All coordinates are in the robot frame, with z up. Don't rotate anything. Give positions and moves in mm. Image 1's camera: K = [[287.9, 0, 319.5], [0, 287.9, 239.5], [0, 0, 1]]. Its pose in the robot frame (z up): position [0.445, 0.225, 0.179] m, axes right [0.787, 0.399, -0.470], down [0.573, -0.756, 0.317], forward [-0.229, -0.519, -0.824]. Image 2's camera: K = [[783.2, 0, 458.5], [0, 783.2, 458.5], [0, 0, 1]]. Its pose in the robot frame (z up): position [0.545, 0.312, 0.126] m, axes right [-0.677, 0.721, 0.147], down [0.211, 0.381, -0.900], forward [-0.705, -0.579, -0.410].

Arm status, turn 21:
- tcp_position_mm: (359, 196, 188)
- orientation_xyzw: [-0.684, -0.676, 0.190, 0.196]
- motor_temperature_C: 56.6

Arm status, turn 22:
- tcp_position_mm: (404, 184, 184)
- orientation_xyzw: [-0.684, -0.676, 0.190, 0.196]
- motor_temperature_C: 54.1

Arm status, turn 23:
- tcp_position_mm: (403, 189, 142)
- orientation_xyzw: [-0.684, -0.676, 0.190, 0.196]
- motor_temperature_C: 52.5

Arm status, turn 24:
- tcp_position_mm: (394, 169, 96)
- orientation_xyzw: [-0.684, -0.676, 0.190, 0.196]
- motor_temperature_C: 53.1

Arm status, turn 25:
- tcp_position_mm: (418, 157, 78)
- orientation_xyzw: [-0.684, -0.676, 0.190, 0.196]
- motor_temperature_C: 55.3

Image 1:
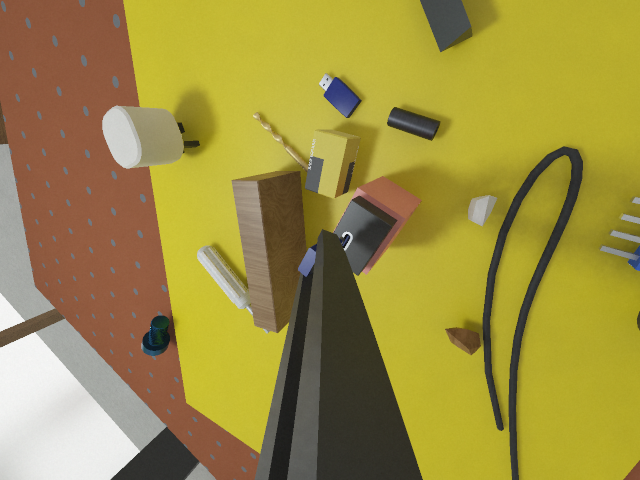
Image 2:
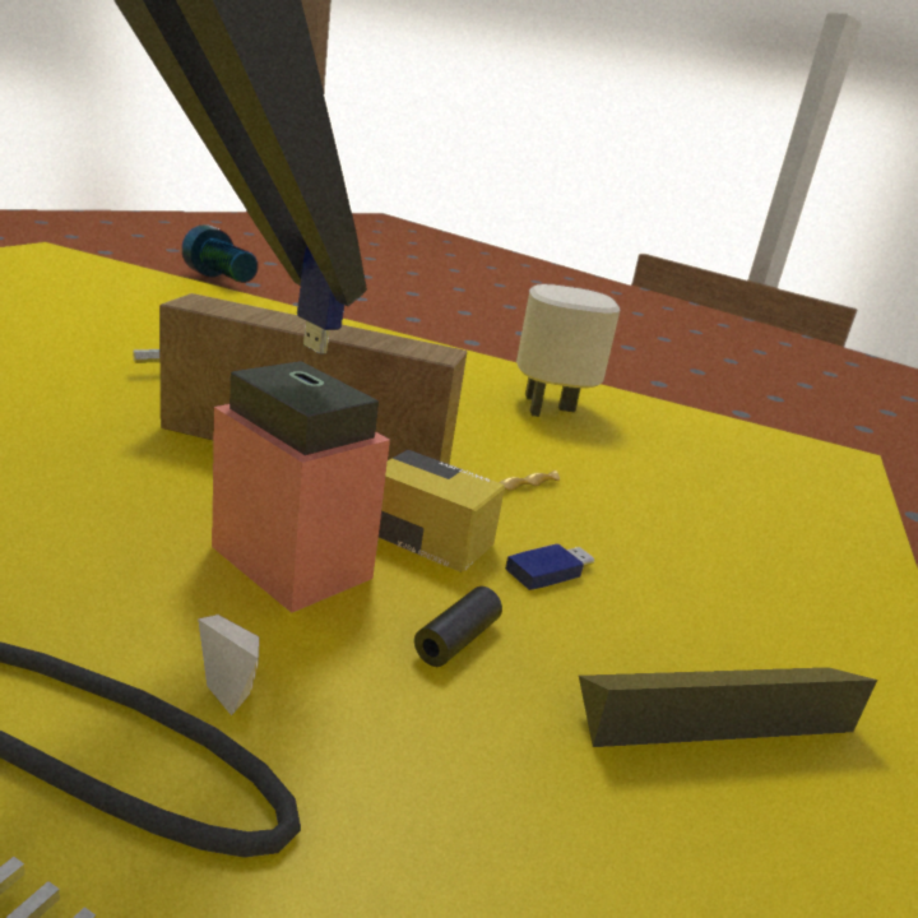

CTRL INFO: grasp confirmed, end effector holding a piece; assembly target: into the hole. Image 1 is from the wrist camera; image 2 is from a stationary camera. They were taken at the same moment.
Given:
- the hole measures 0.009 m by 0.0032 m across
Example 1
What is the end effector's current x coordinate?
418
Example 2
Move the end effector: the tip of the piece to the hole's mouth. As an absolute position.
(418, 155, 69)
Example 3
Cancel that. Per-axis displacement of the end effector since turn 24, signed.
(24, -12, -18)
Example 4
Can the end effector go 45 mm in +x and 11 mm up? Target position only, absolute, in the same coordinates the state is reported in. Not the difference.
(463, 157, 89)
